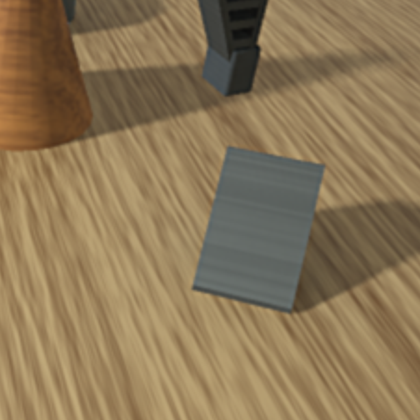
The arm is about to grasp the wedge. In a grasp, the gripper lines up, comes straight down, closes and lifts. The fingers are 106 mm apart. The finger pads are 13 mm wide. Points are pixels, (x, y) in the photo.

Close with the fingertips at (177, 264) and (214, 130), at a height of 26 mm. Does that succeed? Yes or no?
No
